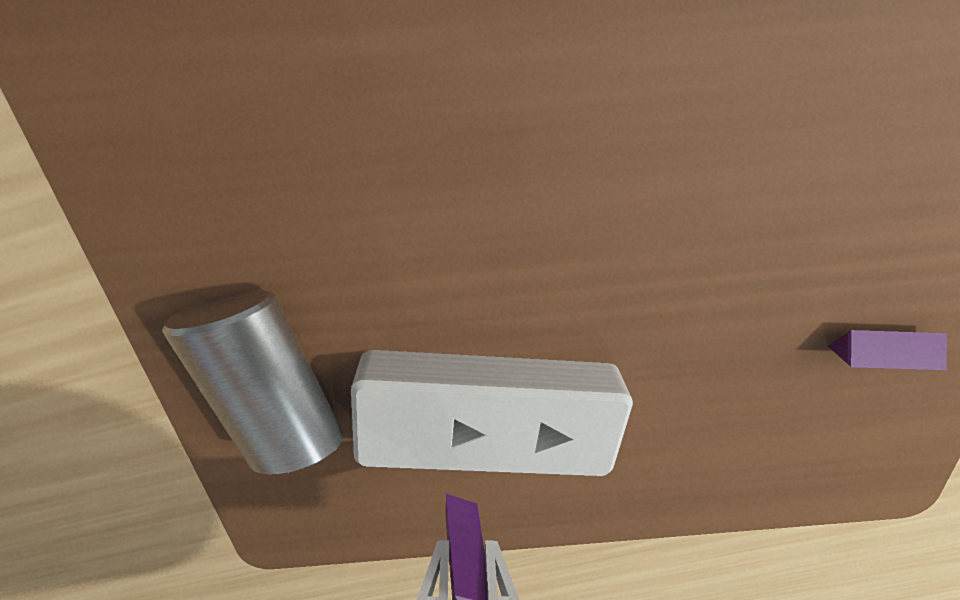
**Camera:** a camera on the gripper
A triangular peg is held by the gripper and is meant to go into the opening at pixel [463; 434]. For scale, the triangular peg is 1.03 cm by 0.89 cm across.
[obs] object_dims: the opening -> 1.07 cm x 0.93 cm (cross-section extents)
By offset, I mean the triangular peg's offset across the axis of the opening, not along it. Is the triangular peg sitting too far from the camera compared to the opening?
Yes

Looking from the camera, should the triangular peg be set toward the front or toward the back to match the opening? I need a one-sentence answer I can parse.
It should be set toward the front.

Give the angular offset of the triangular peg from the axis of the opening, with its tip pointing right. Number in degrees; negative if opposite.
-5.9

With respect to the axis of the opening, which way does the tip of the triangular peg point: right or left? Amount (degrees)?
Left, 5.9 deg

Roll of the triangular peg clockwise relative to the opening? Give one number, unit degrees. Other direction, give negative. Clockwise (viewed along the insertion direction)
-2.3

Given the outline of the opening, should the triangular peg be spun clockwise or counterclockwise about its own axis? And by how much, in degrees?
Clockwise, 2.3 deg

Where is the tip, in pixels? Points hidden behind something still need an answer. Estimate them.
[456, 503]

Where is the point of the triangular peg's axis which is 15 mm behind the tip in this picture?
[461, 553]

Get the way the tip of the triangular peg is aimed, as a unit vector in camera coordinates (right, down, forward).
[-0.13, -0.48, 0.86]

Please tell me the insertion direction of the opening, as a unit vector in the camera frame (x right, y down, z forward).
[-0.03, -0.48, 0.88]

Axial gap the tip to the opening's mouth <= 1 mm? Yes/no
No

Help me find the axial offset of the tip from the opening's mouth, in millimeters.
9 mm

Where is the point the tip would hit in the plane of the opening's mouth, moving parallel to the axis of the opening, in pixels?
[456, 478]
